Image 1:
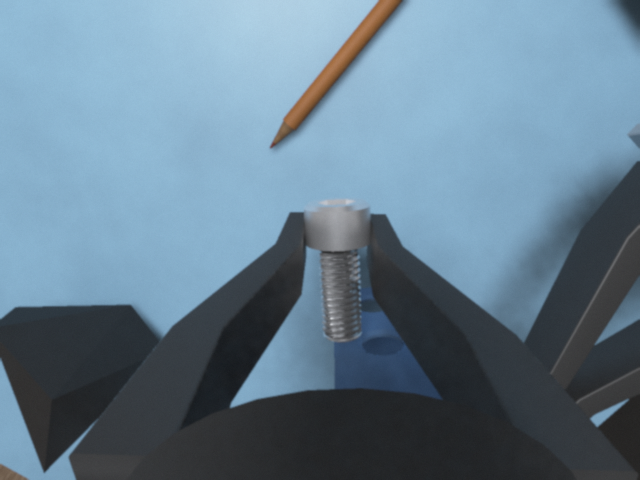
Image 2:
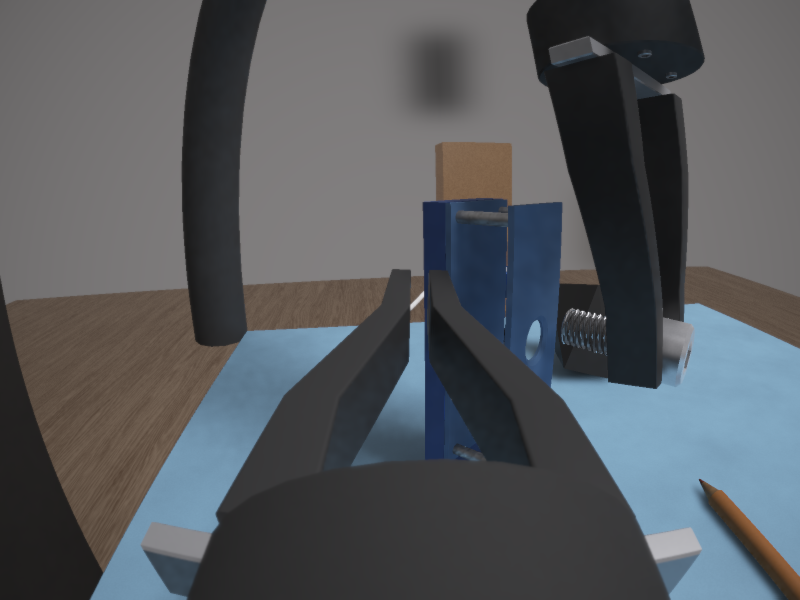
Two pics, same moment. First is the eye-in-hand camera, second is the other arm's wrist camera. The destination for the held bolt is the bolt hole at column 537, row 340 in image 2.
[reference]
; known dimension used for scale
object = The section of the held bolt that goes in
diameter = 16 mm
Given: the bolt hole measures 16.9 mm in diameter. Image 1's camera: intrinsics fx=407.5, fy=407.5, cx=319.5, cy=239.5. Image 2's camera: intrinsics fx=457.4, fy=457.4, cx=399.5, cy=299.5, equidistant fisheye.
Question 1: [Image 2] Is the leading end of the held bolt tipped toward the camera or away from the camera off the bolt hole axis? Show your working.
If it were straight, the held bolt would be seen about 71° from end-on
It's seen about 69° from end-on
Its rear end leans 71 - 69 = 2° toward the camera, so its leading end points away from the camera
=> Away
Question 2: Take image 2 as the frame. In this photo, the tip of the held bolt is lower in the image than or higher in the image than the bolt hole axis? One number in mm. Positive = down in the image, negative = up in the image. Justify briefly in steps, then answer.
Leading end at [567, 326], bolt hole at [537, 340]
Gap along the axis ≈ 6.7 mm
Pushed straight in, it lands at [553, 323]
Its miss has a component of 20.8 px up in the image
Scale that way ≈ 2.4 px/mm
Offset = 20.8 / 2.4 = 8.7 mm
=> -8.7
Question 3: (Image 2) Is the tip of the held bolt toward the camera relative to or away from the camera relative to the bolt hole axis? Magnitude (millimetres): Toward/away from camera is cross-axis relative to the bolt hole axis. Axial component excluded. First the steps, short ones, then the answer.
Image 2: leading end at [567, 326], bolt hole at [537, 340]
Image 1: leading end at [342, 333], bolt hole at [382, 341]
Let g be the gap along the axis, d the offset away from image 2's camera, and s the offset downward in image 2
s ≈ -8.6 mm
In image 2 it looks 11.5 mm out along the axis: 0.92 g + 0.39 d + 0.01 s = 11.5
In image 1 it looks -15.7 mm across the axis (right is positive): -0.96 d + 0.26 s = -15.7
Solving: g = 6.6 mm, d = 14.0 mm
=> Away, 14.0 mm
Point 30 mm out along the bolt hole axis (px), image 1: [378, 273]
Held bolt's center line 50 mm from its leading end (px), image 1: [336, 210]
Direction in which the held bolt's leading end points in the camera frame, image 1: [0.05, 0.97, 0.24]
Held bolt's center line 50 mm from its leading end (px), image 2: [680, 354]
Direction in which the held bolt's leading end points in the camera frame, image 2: [-0.71, -0.20, 0.67]
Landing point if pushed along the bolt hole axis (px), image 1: [343, 348]
